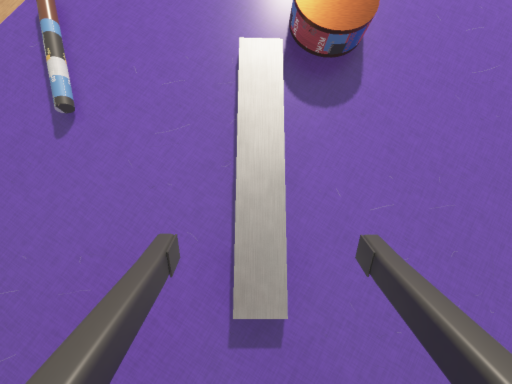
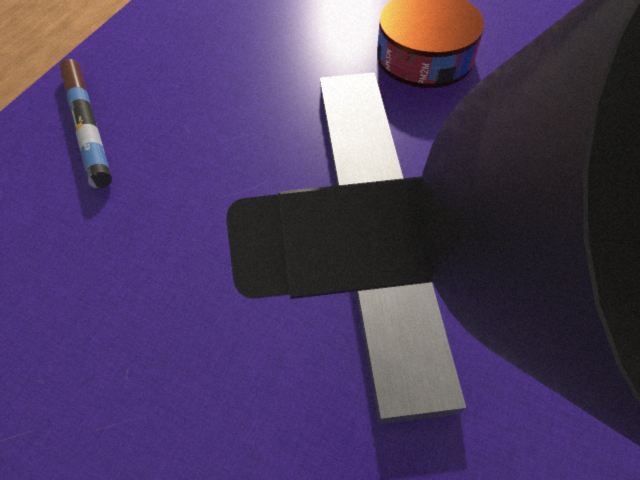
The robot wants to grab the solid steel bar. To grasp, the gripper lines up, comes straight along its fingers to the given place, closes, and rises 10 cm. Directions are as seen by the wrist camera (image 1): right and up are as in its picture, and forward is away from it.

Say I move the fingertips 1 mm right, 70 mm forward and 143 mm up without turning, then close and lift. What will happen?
The fingers miss it, and close on air.
